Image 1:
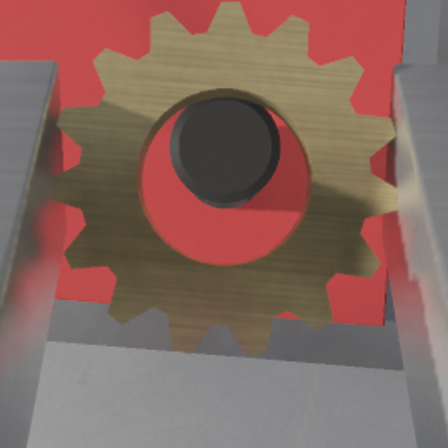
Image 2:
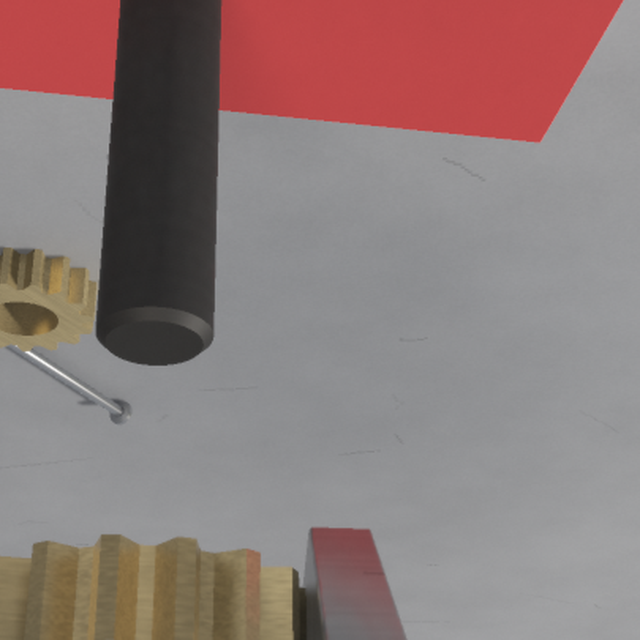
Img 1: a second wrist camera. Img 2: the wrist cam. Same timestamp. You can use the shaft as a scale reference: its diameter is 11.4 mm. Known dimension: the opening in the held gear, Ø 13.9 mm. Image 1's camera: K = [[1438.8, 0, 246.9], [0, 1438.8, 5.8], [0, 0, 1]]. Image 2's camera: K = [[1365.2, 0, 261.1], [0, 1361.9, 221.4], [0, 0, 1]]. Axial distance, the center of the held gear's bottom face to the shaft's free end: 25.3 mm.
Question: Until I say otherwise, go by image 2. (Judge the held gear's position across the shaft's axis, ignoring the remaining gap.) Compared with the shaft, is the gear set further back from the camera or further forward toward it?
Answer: Further forward

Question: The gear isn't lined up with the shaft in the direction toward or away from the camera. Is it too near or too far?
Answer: Too near
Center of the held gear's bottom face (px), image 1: [224, 179]
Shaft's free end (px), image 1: [225, 146]
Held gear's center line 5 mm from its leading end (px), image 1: [224, 177]
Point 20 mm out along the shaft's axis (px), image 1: [225, 133]
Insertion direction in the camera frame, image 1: [-0.02, 0.15, 0.99]
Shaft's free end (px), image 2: [154, 344]
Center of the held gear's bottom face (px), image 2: [142, 590]
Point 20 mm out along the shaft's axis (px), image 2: [144, 545]
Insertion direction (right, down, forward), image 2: [0.00, -0.85, 0.53]
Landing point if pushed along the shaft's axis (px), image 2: [155, 323]
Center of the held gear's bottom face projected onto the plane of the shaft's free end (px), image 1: [224, 187]
